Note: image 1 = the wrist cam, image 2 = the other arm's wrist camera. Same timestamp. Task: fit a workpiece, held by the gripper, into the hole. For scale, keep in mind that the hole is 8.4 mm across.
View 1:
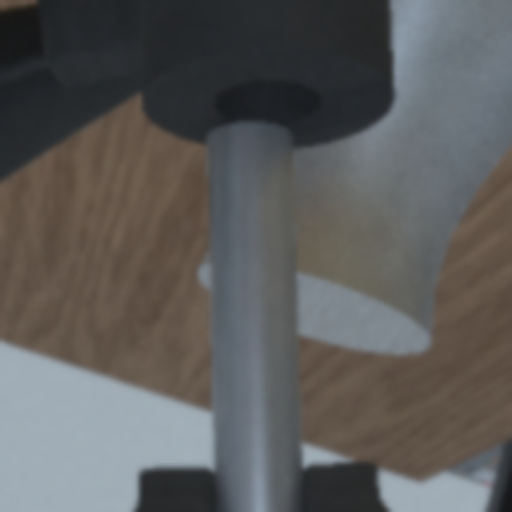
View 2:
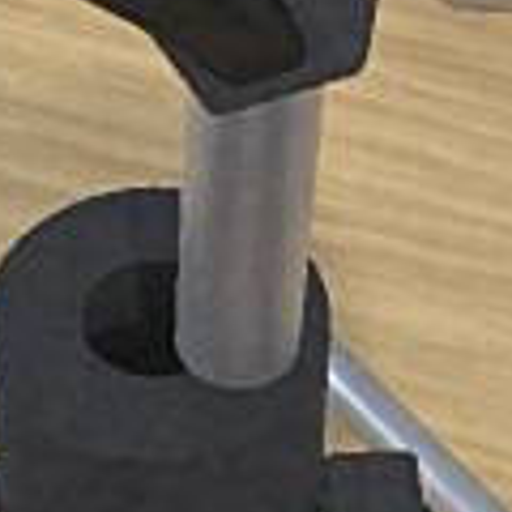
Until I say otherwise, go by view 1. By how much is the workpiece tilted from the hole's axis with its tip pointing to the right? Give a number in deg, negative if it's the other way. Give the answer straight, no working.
-0.1
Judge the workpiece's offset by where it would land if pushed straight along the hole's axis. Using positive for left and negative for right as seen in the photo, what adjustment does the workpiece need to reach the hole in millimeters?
-1.5 mm
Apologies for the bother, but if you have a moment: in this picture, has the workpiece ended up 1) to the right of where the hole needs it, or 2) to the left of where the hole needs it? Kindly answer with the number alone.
2
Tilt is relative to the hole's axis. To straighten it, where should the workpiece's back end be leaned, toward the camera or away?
It should be leaned toward the camera.
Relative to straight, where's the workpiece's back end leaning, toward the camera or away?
It's leaning away from the camera.
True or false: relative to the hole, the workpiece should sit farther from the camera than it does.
False
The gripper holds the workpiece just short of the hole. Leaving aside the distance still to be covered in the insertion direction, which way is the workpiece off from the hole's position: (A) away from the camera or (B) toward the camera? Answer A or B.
A
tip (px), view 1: [250, 137]
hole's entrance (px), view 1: [268, 102]
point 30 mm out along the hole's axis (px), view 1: [277, 481]
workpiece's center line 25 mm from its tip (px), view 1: [257, 444]
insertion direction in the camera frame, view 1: [-0.02, -0.97, 0.26]
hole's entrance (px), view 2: [155, 317]
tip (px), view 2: [237, 339]
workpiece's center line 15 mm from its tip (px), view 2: [250, 154]
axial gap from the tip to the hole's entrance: 0.8 mm
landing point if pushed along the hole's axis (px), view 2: [237, 349]
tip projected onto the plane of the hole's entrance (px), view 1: [249, 127]
